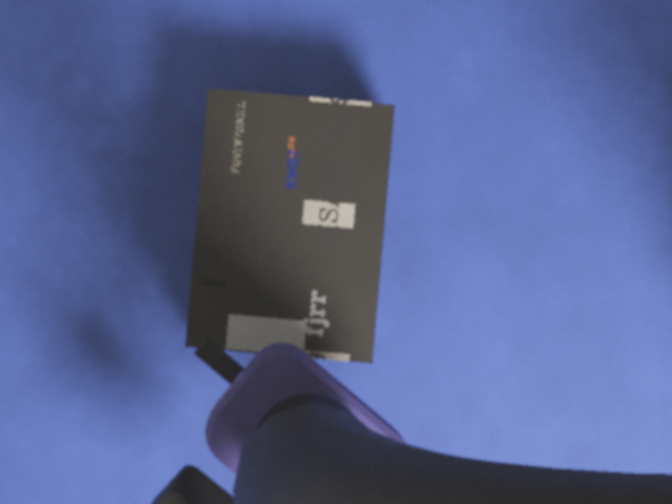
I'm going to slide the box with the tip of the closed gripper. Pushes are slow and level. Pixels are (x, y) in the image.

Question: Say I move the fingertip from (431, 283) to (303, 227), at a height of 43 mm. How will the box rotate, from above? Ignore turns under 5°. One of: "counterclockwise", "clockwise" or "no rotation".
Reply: no rotation
